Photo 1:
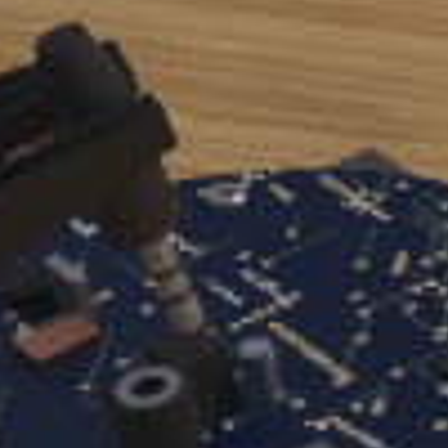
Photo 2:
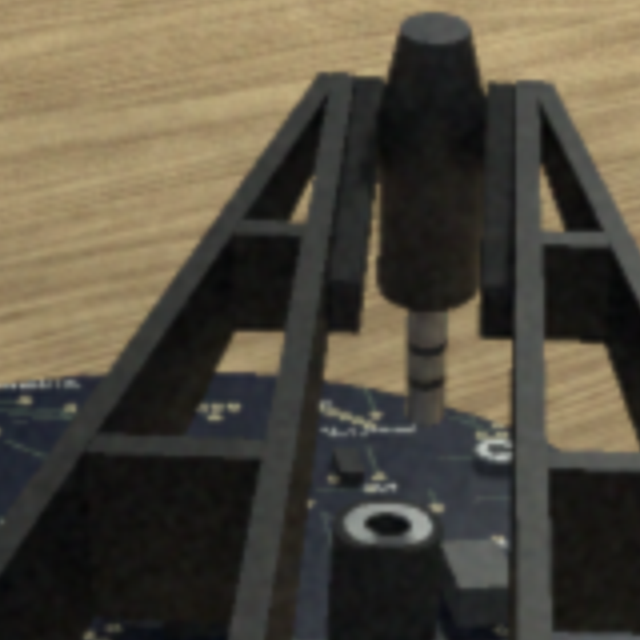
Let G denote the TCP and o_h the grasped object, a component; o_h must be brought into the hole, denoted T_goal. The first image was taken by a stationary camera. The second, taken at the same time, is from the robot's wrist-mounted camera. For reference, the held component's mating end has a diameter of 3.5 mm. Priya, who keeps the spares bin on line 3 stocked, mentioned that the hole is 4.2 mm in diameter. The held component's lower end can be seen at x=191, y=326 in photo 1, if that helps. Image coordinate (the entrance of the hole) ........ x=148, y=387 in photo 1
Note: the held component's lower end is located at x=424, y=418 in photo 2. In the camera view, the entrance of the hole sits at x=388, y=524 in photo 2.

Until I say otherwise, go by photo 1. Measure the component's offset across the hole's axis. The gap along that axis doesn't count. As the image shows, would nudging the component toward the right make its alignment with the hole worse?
Yes
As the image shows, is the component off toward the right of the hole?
Yes
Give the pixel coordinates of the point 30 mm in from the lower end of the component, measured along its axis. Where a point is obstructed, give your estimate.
x=89, y=104
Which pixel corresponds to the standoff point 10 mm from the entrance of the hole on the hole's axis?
x=130, y=312
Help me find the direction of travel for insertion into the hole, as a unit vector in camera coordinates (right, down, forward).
[0.12, 0.82, 0.56]
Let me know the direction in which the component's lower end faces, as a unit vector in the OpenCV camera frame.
[0.28, 0.77, 0.57]
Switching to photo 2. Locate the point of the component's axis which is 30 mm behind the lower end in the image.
x=432, y=119
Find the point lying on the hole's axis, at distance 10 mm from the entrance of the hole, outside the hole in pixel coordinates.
x=395, y=420
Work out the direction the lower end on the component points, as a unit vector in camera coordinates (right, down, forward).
[-0.05, 0.89, 0.46]
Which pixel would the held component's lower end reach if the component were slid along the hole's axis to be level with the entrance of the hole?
x=419, y=494
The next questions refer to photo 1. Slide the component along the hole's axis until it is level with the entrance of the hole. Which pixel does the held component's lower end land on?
x=203, y=381
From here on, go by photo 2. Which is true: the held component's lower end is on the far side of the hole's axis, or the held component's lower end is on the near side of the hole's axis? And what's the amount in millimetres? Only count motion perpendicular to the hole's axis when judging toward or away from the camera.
Far side, 5.7 mm
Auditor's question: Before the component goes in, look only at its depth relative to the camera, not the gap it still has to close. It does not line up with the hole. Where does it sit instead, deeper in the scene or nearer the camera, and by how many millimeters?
Deeper in the scene, 5.7 mm
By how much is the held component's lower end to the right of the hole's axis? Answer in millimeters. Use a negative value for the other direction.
2.5
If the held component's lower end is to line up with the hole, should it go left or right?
Left
